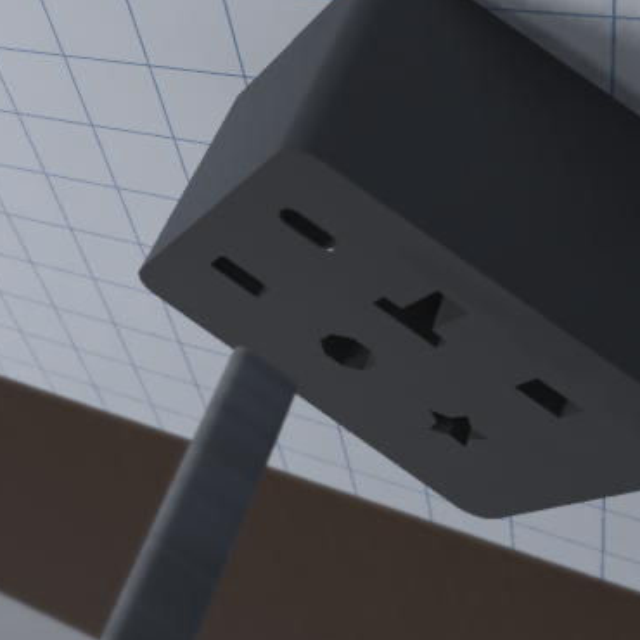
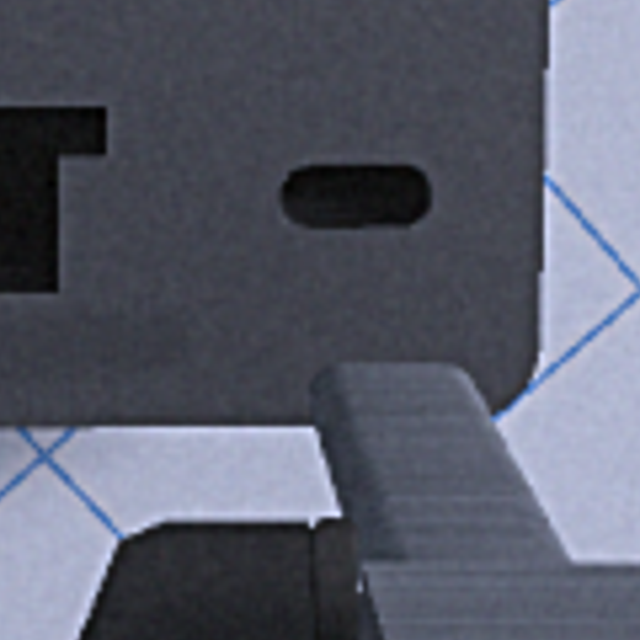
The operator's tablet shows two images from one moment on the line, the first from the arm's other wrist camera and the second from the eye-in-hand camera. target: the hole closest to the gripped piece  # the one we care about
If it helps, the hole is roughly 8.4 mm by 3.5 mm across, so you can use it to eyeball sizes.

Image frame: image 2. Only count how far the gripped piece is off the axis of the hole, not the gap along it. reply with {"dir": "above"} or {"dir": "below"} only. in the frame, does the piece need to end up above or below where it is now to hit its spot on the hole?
{"dir": "above"}
